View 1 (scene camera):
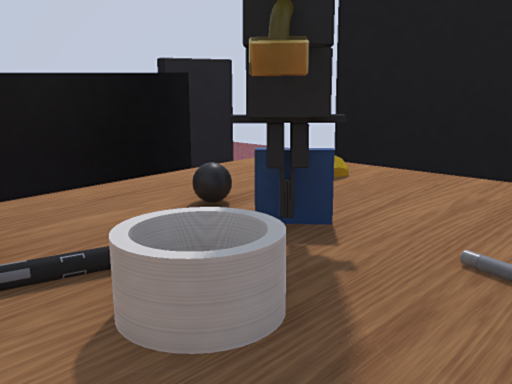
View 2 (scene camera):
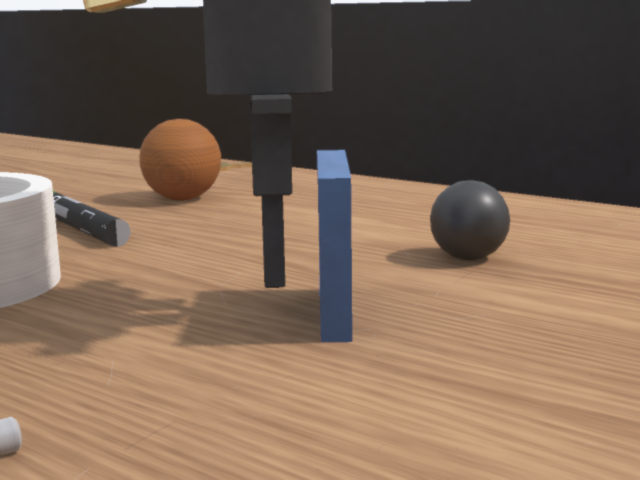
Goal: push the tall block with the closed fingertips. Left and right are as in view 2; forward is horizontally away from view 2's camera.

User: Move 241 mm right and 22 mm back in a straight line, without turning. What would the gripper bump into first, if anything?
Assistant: The tall block
